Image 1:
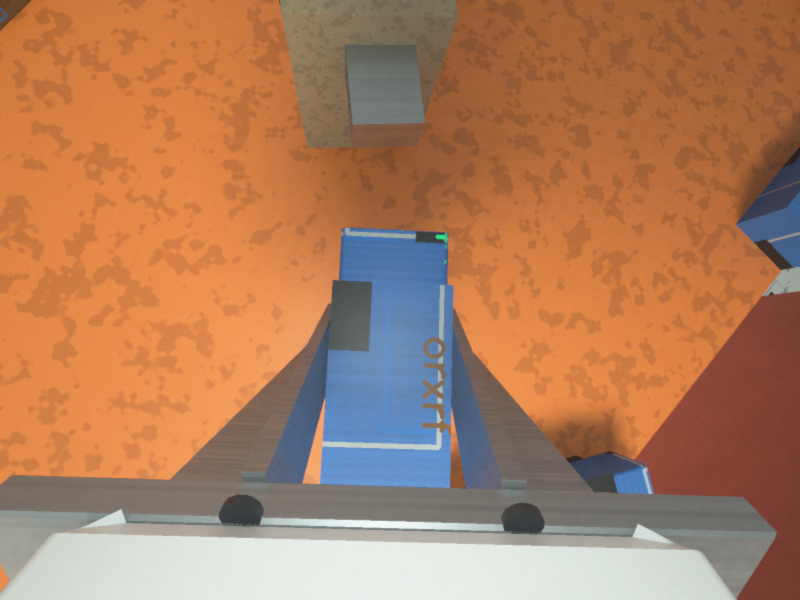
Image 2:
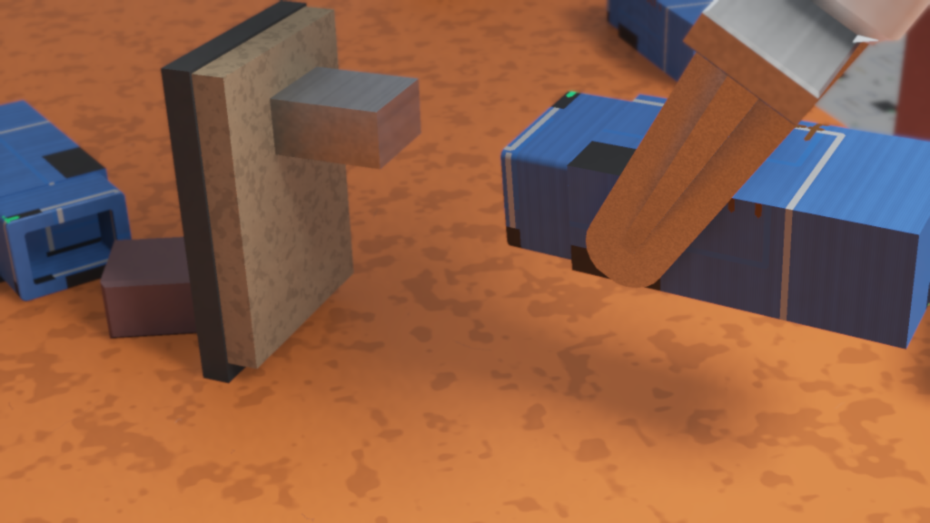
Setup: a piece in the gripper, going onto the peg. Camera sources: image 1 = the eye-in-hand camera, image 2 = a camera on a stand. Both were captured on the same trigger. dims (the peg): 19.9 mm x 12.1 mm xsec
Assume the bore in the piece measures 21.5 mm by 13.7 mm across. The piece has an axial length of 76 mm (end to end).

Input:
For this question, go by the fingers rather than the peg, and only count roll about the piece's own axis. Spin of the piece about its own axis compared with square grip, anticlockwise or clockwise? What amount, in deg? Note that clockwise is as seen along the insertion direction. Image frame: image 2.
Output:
1° clockwise
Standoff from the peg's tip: 29.6 mm
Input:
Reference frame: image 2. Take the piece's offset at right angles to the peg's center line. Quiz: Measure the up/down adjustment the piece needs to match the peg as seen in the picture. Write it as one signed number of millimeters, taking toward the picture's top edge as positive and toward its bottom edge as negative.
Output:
+4.9 mm
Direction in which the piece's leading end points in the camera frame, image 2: [-0.86, -0.21, 0.47]
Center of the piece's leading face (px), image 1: (394, 240)
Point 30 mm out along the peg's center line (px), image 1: (398, 236)
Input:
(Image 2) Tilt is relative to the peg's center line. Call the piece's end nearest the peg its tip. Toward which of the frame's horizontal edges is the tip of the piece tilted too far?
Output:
Toward the top edge
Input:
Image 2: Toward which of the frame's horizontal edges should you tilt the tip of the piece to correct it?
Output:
Toward the bottom edge
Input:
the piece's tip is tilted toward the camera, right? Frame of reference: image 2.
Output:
no
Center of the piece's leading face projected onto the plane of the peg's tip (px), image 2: (400, 147)
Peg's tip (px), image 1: (387, 135)
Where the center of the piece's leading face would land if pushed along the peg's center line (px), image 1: (384, 145)
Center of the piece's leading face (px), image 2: (538, 166)
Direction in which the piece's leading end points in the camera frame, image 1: [0.04, -0.99, 0.14]
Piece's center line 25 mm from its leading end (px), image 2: (657, 190)
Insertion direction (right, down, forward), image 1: [-0.11, -0.99, 0.12]
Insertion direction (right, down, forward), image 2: [-0.93, -0.15, 0.35]
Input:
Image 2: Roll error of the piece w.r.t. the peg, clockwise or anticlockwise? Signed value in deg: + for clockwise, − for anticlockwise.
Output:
-6
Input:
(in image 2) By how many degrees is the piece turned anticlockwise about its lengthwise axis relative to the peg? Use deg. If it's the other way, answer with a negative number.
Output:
6
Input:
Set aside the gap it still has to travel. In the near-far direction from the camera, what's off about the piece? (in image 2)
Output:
It's too far from the camera.
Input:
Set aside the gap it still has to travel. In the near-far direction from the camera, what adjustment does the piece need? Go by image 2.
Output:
Move it nearer the camera.
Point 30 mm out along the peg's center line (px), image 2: (541, 141)
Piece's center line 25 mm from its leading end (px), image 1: (391, 326)
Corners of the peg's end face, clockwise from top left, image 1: (352, 124), (425, 122), (417, 145), (352, 147)
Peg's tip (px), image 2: (399, 123)
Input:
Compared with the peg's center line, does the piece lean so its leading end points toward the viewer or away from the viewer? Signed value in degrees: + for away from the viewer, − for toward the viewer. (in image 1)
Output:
2
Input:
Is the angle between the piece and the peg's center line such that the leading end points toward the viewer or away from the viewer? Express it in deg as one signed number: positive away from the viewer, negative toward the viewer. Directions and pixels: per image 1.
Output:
2
